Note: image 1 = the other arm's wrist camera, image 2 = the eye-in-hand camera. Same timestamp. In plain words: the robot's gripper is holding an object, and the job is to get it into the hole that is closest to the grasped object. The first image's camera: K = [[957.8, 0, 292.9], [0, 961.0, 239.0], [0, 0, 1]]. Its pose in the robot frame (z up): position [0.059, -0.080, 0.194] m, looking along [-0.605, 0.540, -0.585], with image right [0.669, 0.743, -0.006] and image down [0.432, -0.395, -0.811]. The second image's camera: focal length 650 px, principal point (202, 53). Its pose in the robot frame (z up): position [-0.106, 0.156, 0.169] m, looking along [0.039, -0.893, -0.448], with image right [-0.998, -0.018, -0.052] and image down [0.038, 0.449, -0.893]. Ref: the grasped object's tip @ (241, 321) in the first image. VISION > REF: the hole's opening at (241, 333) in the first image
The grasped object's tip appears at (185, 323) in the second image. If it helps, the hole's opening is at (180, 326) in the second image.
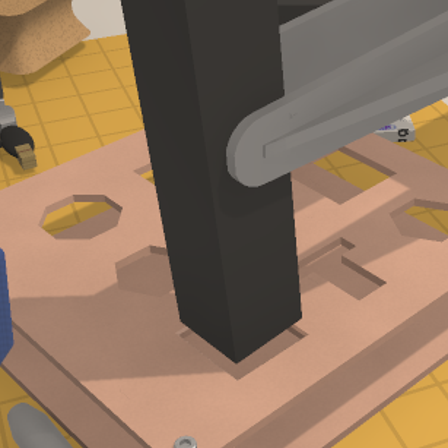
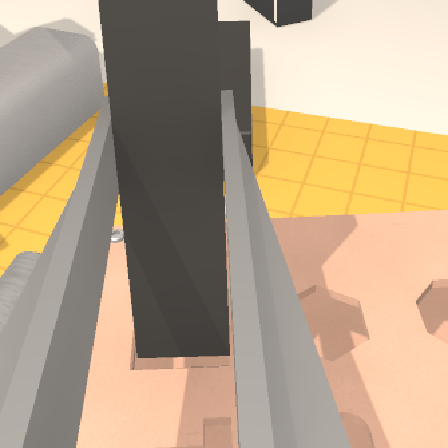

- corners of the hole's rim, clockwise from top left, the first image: (178, 332), (245, 293), (305, 334), (237, 378)
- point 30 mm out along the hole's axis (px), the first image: (237, 240)
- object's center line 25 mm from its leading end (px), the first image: (231, 247)
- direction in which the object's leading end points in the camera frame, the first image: [0.06, 0.78, 0.62]
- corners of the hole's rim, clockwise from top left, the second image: (139, 294), (223, 290), (226, 363), (132, 368)
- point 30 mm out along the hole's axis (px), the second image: (172, 239)
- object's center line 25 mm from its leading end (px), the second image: (179, 245)
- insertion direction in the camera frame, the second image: [0.05, 0.89, 0.45]
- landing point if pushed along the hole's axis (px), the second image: (185, 330)
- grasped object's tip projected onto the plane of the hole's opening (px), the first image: (241, 329)

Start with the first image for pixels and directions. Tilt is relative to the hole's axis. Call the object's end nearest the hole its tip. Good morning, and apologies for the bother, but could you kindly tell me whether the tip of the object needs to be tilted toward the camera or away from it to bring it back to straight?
Toward

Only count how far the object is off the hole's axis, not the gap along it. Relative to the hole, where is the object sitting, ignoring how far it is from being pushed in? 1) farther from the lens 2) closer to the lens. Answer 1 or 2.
1

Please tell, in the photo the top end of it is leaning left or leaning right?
left

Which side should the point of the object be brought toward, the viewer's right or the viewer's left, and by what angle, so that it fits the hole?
The viewer's left, 3.5°

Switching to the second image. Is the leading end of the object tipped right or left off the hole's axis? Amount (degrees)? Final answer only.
left, 0.9°

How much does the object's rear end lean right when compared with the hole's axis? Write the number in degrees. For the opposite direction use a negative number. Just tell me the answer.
+0.9

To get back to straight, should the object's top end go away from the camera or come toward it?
Toward

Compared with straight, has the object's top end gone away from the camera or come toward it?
Away
